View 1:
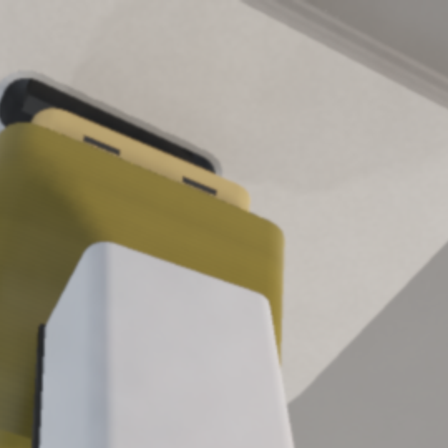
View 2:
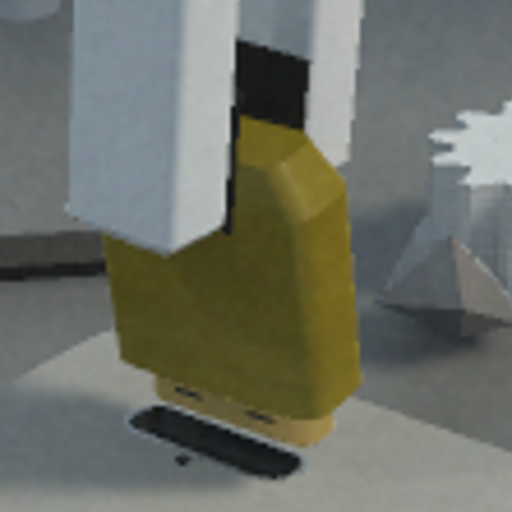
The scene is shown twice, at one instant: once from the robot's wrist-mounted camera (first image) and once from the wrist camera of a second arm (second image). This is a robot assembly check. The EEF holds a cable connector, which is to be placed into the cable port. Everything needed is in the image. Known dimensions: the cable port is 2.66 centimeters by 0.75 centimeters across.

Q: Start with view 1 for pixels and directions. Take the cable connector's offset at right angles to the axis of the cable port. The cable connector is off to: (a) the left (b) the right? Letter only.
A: b
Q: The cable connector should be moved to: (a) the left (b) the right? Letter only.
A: a
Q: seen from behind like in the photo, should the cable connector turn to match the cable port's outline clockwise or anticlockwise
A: clockwise
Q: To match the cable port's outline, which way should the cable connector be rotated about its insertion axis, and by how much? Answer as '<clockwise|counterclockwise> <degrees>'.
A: clockwise 2
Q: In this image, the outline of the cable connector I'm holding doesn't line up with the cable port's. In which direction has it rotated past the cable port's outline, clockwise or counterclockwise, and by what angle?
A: Counterclockwise, 2°.
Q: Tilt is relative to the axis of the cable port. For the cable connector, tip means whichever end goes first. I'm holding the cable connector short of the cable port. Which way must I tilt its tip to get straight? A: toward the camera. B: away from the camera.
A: B
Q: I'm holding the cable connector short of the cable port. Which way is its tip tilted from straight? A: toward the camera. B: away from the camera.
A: A
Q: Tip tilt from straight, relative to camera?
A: 8° toward the camera.
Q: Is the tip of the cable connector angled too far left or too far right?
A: Too far right
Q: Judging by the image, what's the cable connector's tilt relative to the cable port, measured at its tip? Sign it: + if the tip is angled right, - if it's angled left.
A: 3°
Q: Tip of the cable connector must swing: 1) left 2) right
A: 1
